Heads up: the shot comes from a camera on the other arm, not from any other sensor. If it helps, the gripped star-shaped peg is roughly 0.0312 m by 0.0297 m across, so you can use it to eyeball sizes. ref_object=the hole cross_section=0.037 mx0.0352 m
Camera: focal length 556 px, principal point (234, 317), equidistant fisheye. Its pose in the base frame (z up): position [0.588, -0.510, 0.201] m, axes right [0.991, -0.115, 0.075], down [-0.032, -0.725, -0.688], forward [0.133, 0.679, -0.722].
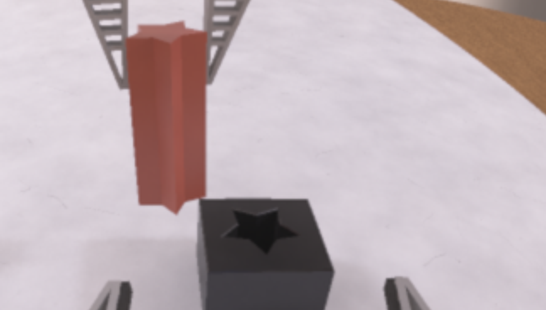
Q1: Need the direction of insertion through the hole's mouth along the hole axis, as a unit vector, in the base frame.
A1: [0.00, 0.00, -1.00]
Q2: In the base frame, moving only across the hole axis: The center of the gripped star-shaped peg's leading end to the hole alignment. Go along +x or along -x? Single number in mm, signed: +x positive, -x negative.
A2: 42.2
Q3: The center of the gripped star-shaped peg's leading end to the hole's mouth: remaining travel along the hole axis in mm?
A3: 14.7 mm
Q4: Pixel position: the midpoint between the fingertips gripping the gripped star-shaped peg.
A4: (165, 84)
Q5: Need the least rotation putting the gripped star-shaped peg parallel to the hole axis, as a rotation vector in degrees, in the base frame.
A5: [0, 3, 0]
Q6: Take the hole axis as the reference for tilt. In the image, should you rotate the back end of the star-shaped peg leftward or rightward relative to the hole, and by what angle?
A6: Rightward, 2.6°
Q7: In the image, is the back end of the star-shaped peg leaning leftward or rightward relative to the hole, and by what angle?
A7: Leftward, 2.6°
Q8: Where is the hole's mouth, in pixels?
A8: (260, 227)
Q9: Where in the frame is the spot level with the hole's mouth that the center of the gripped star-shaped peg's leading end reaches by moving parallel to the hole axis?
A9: (171, 220)
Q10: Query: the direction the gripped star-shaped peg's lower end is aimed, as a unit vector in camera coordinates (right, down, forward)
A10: [-0.03, 0.69, 0.73]
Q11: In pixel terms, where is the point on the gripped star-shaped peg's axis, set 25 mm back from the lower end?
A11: (169, 148)
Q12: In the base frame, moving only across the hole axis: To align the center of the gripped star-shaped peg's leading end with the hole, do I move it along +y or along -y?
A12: -y
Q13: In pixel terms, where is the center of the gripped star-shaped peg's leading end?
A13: (171, 195)
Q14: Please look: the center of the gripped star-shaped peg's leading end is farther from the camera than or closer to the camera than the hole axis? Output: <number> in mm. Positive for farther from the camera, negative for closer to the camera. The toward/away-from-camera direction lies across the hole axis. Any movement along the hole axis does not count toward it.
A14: 1.2
